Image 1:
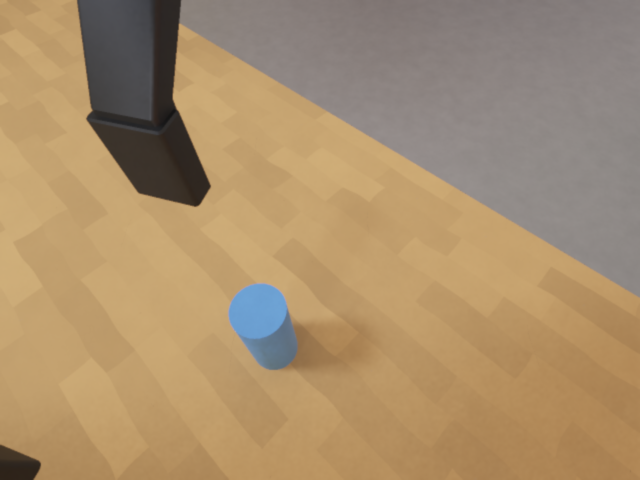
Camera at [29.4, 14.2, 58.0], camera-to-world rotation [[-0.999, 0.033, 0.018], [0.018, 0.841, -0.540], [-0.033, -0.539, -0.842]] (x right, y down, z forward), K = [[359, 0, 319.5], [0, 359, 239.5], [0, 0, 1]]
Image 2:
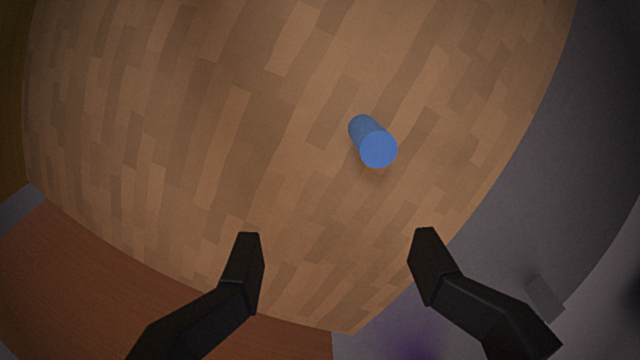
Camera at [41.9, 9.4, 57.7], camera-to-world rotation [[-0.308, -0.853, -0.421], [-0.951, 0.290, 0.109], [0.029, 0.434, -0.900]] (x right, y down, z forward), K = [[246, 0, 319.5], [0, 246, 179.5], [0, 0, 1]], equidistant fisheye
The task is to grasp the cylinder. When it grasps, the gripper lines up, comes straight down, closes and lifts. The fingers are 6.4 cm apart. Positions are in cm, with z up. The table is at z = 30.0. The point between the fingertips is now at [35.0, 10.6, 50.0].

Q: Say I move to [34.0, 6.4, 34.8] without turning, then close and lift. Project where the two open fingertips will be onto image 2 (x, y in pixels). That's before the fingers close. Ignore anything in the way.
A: [334, 138] and [397, 139]

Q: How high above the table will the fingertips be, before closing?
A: 4.8 cm

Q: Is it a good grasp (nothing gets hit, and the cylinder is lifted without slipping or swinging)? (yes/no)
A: yes

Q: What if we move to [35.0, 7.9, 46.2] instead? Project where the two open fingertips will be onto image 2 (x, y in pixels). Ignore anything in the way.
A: [321, 189] and [432, 187]

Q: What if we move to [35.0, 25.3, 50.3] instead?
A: [92, 281] and [155, 299]

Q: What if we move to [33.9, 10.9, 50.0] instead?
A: [268, 269] and [407, 263]

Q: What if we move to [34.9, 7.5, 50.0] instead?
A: [334, 234] and [471, 225]
